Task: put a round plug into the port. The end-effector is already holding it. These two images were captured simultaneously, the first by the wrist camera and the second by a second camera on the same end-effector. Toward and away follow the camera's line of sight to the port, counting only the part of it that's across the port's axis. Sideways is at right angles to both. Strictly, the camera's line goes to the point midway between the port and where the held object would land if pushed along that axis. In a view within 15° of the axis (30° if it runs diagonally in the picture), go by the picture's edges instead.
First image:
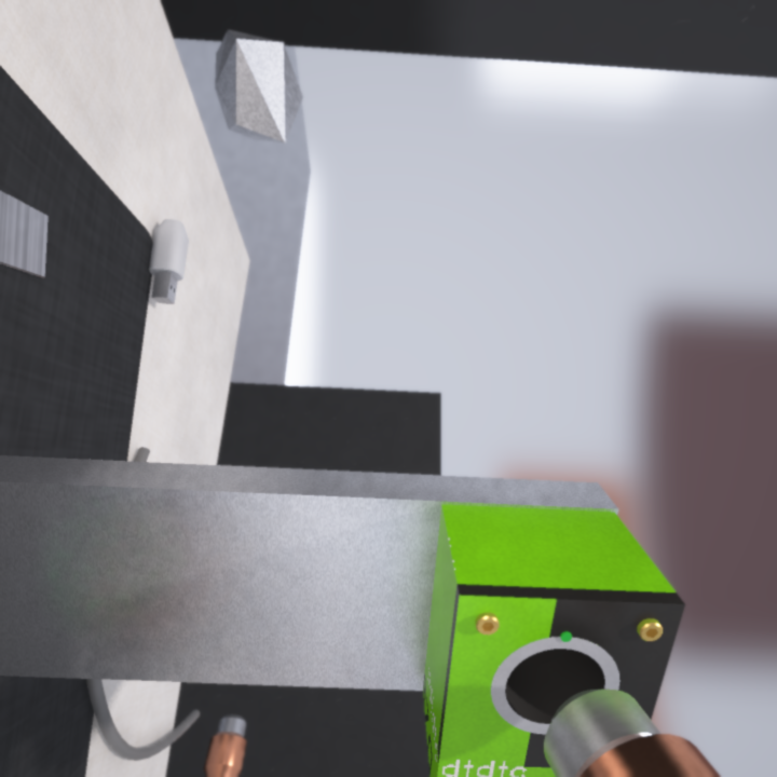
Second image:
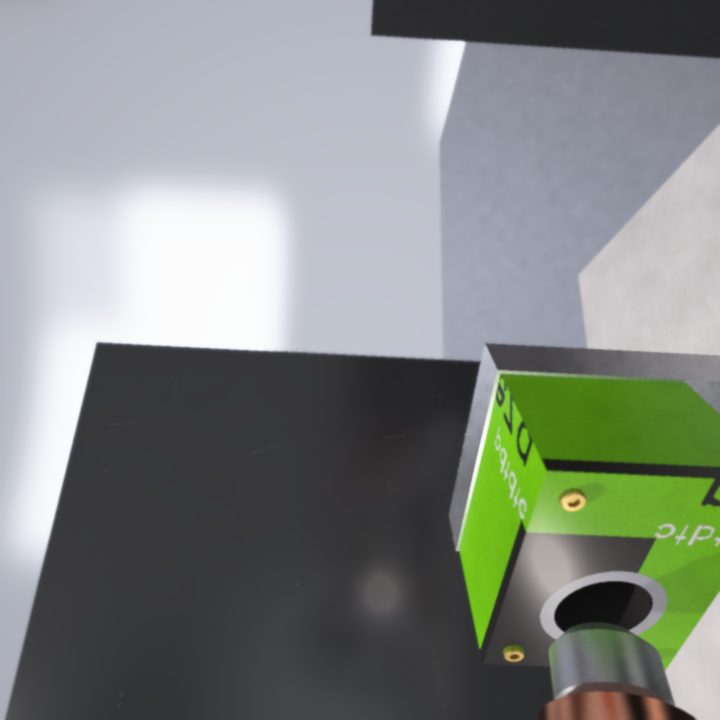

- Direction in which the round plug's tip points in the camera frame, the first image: [-0.20, -0.26, 0.95]
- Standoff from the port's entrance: 6.4 mm
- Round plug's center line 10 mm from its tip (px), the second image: [612, 702]
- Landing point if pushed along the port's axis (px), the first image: [572, 688]
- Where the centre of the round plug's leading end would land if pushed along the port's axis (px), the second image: [586, 609]
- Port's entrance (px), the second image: [602, 611]
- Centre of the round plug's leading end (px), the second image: [600, 642]
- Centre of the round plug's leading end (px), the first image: [584, 719]
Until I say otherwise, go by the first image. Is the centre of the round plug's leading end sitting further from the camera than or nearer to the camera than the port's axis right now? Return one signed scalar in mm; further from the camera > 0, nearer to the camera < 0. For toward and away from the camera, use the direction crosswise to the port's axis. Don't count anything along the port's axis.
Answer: 1.5
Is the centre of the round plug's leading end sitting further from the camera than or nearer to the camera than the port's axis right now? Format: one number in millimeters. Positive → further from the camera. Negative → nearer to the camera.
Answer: 1.5
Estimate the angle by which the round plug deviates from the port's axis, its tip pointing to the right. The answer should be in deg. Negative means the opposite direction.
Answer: -11.5
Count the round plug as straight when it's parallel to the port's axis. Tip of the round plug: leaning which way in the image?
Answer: Left
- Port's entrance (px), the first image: [555, 687]
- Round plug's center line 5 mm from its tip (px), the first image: [600, 745]
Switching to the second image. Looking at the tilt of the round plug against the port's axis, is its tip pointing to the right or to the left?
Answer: Right
